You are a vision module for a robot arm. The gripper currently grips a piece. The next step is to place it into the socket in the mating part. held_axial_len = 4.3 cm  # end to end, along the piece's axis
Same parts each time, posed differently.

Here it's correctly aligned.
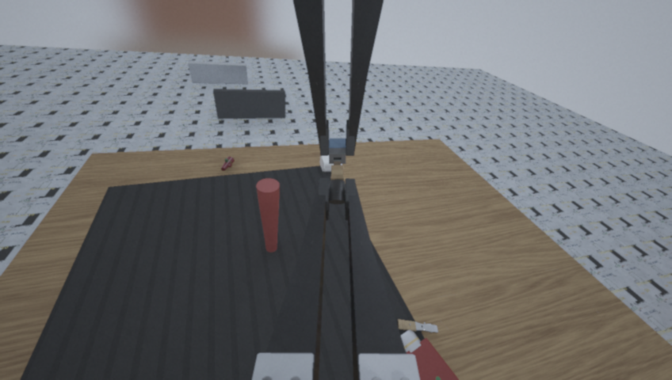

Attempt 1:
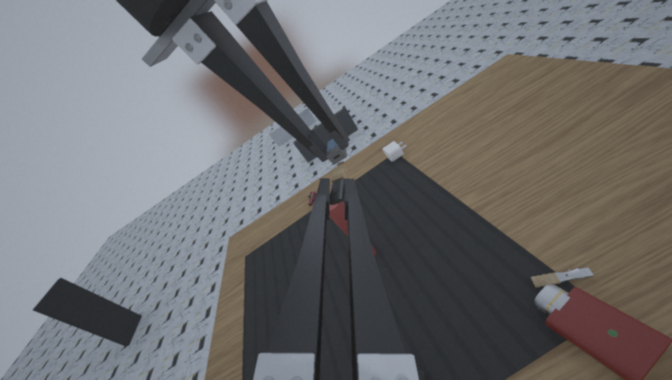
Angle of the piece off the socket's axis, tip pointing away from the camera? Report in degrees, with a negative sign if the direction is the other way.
0.4
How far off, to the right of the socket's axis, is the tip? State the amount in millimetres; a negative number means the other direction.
3.3
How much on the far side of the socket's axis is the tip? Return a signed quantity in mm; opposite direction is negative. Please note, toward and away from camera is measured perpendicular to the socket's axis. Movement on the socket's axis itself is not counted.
-1.7
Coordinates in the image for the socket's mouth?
x=336, y=157
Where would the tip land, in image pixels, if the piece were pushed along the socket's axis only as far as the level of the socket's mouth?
x=341, y=155

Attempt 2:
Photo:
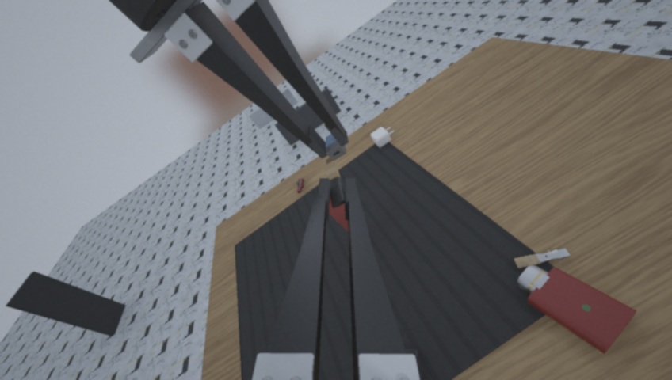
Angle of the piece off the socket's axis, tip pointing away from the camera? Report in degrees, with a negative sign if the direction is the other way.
-3.5
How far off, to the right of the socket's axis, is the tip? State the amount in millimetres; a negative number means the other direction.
-5.4
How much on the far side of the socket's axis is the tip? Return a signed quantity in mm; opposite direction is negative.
-4.1
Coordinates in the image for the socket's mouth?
x=336, y=153
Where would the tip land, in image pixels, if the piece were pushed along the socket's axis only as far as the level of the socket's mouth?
x=328, y=149

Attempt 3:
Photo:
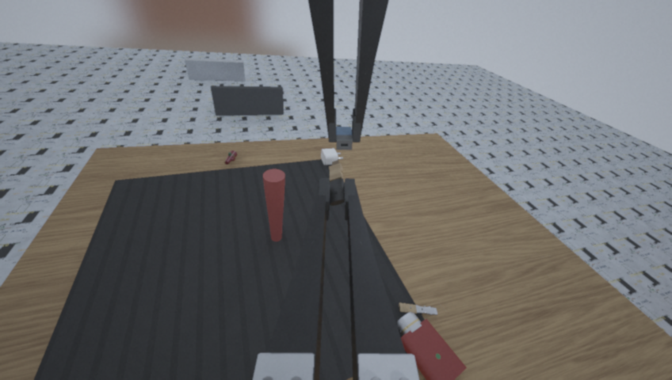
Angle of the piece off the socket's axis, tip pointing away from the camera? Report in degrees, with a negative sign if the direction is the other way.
-1.1
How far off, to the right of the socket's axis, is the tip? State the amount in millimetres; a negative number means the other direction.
-7.0
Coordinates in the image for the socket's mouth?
x=344, y=145
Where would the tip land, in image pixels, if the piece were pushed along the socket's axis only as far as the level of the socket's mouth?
x=335, y=145

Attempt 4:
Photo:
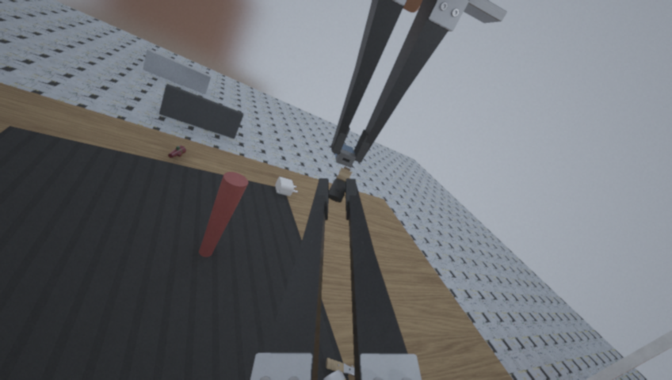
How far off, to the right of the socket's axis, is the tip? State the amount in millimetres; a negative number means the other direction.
-0.5
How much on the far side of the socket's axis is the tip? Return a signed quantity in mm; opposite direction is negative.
1.8
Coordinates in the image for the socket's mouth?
x=346, y=160
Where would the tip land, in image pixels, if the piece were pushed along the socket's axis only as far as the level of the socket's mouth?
x=345, y=162
